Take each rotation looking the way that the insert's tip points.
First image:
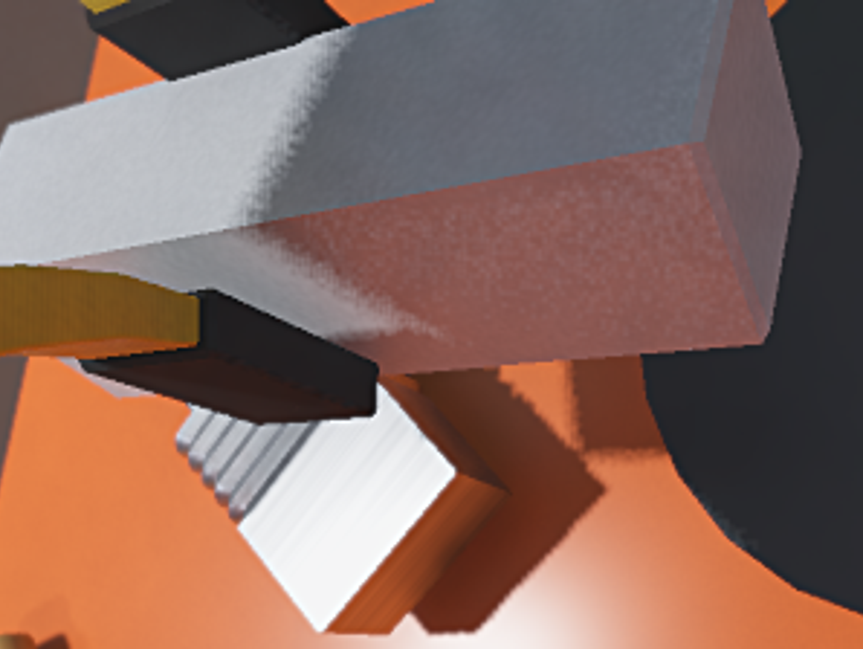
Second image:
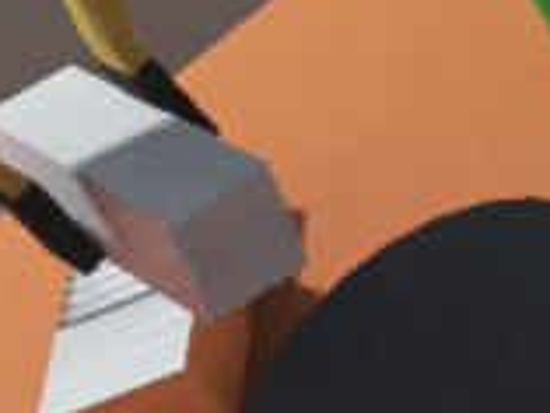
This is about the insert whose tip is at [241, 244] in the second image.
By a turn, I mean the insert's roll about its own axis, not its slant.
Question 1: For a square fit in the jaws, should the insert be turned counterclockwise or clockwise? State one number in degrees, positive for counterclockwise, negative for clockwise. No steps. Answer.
-18
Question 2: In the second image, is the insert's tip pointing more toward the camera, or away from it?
Toward
